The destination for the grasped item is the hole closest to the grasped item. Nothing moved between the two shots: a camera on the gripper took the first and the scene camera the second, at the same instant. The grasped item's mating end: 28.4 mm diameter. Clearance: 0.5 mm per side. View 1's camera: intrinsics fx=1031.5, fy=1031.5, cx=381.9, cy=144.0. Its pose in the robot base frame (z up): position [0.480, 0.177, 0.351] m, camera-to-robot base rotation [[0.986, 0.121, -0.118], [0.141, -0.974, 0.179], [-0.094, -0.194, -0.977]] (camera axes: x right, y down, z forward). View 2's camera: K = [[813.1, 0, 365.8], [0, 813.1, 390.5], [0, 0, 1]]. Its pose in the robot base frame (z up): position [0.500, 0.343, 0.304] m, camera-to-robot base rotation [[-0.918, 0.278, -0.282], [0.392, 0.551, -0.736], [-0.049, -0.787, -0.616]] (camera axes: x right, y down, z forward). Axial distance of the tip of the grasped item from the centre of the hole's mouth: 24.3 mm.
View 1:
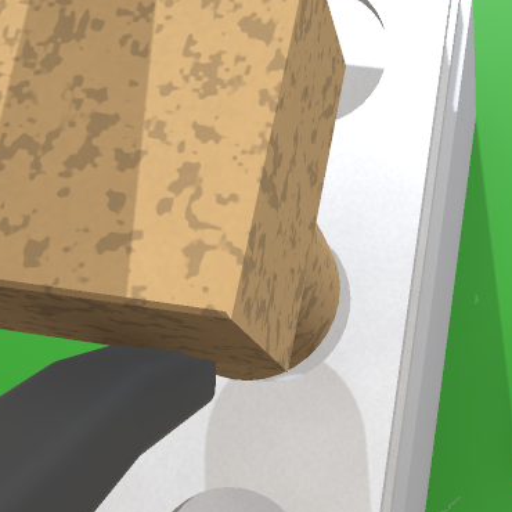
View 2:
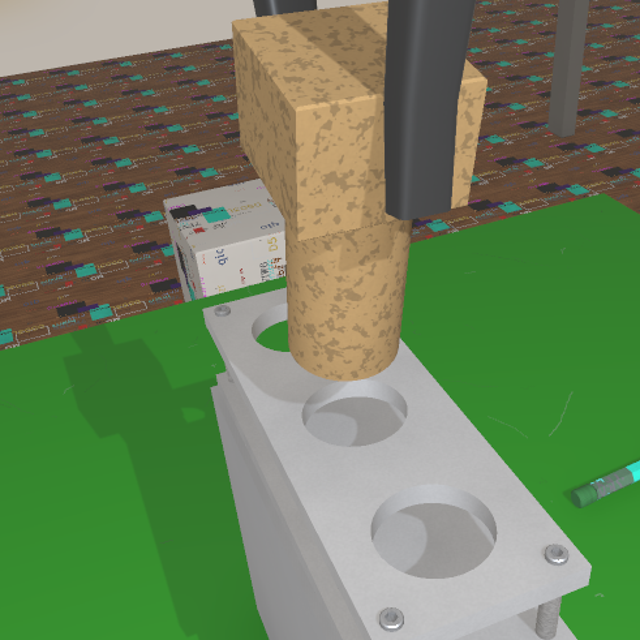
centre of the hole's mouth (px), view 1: [271, 300]
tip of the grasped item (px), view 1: [252, 291]
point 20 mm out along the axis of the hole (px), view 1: [247, 294]
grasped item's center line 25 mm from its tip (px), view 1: [214, 248]
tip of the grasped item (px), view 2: [343, 341]
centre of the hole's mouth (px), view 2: [354, 411]
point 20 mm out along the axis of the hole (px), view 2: [350, 352]
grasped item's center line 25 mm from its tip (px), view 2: [346, 263]
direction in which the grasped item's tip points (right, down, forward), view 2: [-0.05, 0.68, 0.73]
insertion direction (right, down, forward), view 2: [0.05, 0.79, 0.62]
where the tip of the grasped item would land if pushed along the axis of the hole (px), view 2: [349, 414]
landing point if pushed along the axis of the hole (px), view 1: [281, 298]
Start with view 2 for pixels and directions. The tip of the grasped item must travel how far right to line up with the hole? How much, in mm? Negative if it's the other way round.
1
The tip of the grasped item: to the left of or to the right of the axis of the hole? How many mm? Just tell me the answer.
1 mm left
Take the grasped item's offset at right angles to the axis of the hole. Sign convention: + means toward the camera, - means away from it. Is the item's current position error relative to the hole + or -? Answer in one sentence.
The error is +.
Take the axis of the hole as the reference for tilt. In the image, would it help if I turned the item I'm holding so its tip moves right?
Yes
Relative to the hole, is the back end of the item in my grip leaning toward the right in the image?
Yes
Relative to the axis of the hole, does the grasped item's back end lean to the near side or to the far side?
near side
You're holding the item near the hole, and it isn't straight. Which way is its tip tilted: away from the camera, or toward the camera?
away
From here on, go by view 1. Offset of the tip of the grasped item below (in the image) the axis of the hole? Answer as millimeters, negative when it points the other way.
0
